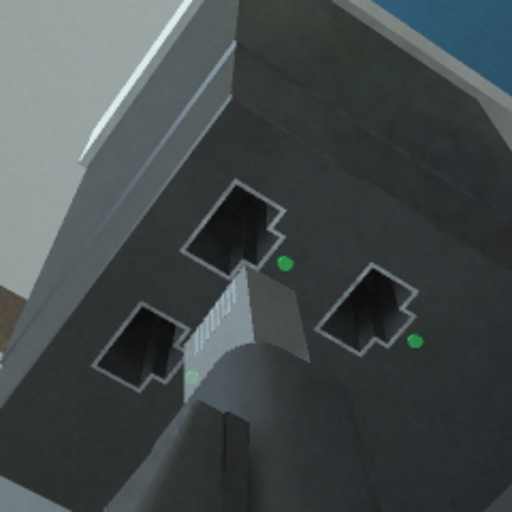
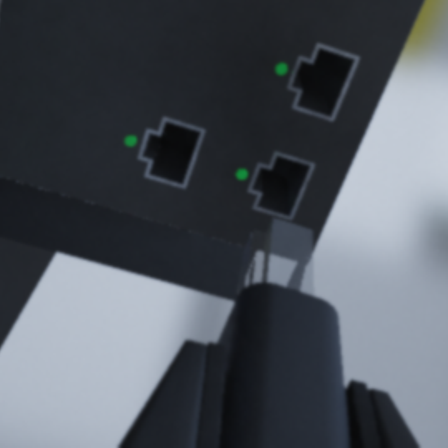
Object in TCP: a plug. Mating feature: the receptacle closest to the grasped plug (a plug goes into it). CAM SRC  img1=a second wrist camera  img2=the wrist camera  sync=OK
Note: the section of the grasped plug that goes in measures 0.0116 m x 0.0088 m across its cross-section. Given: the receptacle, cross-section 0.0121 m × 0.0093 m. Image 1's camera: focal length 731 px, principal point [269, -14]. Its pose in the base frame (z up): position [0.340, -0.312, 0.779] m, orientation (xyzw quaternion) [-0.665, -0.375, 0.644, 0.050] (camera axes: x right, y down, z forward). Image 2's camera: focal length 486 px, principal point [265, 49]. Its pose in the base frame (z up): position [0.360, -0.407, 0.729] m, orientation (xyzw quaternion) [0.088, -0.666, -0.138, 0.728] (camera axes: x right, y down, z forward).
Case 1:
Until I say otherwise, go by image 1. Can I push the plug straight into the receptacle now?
Not yet. Swing the plug's tail end 5.3° to the left and 3.0° away from the viewer, pivoting on its tip. Move the plug 1.4 mm to the left and 0.8 mm away from the viewer. Then guide it straight in.
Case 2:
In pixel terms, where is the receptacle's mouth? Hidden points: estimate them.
[232, 230]
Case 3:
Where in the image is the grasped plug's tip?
[239, 316]
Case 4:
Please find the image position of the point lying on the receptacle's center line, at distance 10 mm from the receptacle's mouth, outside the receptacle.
[229, 281]
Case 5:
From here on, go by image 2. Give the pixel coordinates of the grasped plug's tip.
[280, 249]
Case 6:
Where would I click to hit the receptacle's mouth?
[283, 186]
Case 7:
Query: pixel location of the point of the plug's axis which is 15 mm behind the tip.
[275, 332]
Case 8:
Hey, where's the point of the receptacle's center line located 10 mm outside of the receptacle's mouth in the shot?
[285, 217]
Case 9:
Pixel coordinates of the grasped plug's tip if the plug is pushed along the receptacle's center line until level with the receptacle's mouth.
[277, 191]
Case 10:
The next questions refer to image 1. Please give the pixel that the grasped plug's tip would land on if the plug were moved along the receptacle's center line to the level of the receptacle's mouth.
[243, 225]
